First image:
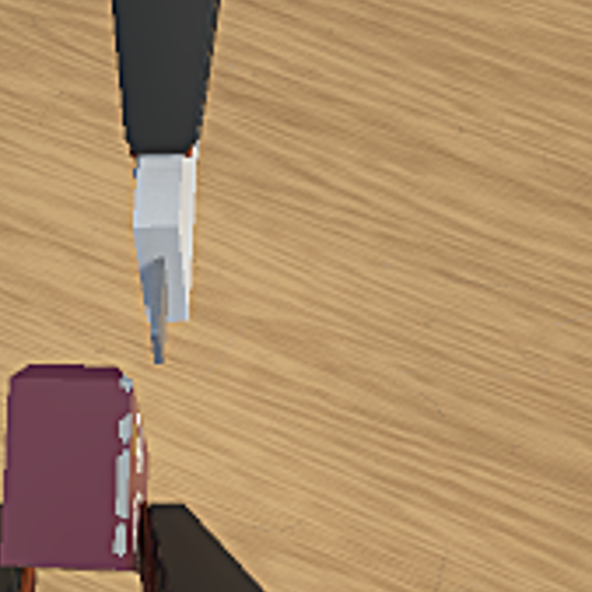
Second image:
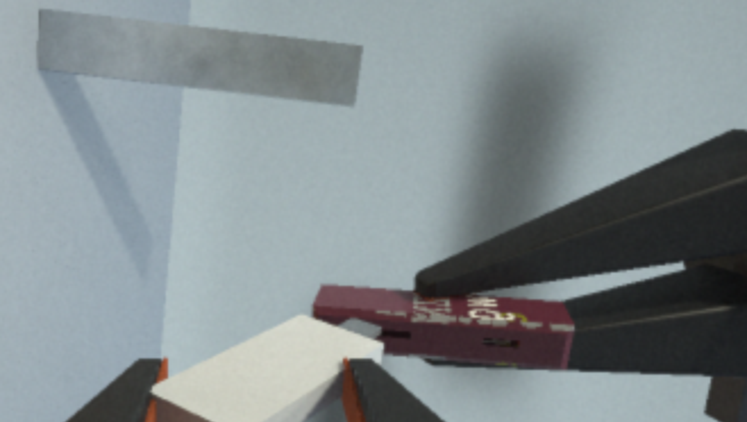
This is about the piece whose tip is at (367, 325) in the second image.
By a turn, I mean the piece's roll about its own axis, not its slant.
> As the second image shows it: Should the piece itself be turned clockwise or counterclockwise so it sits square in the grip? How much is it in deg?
5.7° counterclockwise
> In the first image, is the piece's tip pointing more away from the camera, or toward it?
Toward
